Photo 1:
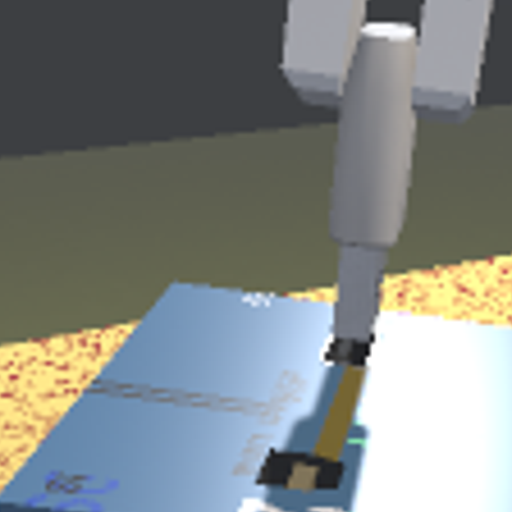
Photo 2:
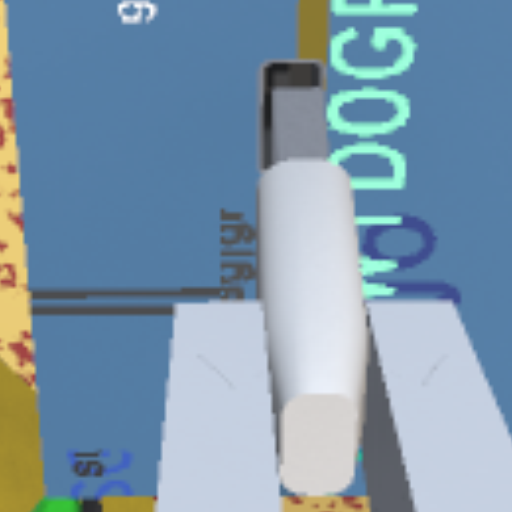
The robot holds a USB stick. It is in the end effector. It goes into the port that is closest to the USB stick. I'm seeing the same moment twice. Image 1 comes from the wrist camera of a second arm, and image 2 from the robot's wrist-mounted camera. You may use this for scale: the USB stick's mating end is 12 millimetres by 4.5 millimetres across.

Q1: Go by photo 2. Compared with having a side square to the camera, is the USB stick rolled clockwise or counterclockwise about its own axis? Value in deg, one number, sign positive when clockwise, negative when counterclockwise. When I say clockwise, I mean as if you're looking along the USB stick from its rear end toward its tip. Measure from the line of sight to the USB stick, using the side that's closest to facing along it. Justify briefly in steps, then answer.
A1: Across its tip, its midline runs from (271, 138) to (320, 138)
Square to the camera, that would run from (271, 140) to (320, 136)
So it's rolled about 5° clockwise
Answer: 5

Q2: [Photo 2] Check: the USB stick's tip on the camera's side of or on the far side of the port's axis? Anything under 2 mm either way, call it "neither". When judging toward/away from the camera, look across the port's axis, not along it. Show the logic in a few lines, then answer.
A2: Photo 2: tip at (296, 138), port at (291, 118)
Photo 1: tip at (356, 324), port at (350, 346)
Let g be the gap along the axis, d the offset away from photo 2's camera, and s the offset to the right in photo 2
s ≈ 0.3 mm
In photo 2 it looks 1.8 mm out along the axis: 0.63 g + 0.78 d = 1.8
In photo 1 it looks 2.7 mm out along the axis: 0.94 g - 0.34 d = 2.7
Solving: g = 2.9 mm, d = 0.0 mm
Answer: neither

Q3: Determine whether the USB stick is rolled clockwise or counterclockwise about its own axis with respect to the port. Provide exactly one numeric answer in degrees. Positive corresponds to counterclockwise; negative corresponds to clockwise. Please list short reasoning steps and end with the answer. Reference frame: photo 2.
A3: Across its tip, its midline runs from (271, 138) to (320, 138)
Matched to the port, that would run from (271, 138) to (320, 138)
So it's rolled about 0°
Answer: 0
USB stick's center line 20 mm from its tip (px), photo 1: (373, 165)
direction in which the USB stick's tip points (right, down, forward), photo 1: [-0.14, 0.95, 0.27]
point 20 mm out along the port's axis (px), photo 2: (302, 269)
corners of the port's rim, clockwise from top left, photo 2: (263, 63), (321, 63), (317, 171), (261, 171)
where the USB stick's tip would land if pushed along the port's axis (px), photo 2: (294, 118)
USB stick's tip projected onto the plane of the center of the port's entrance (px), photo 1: (353, 346)
